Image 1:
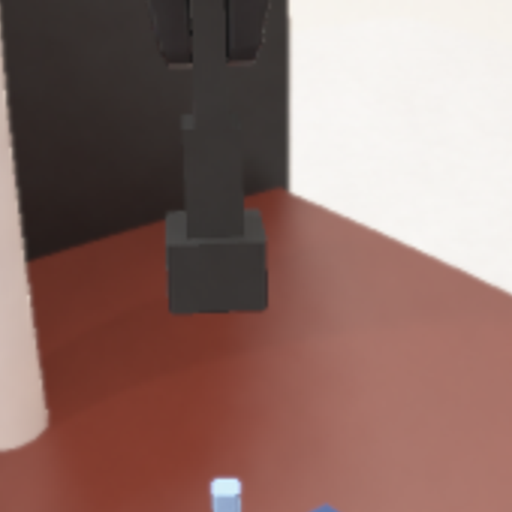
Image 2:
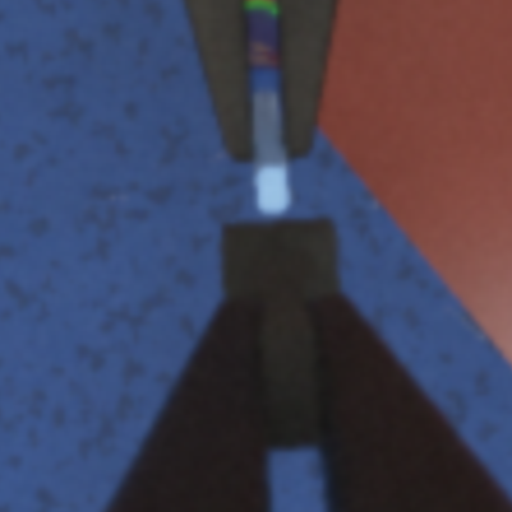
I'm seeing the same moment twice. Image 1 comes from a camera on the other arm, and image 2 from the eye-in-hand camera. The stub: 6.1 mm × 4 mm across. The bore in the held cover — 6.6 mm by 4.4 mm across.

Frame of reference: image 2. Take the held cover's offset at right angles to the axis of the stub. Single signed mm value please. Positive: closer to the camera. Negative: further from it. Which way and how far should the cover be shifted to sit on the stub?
3.7
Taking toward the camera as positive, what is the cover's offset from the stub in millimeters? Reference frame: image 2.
-3.7 mm
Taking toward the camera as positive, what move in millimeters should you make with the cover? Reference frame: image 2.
3.7 mm
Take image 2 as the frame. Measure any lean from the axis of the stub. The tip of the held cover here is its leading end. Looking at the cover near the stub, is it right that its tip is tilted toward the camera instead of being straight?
No
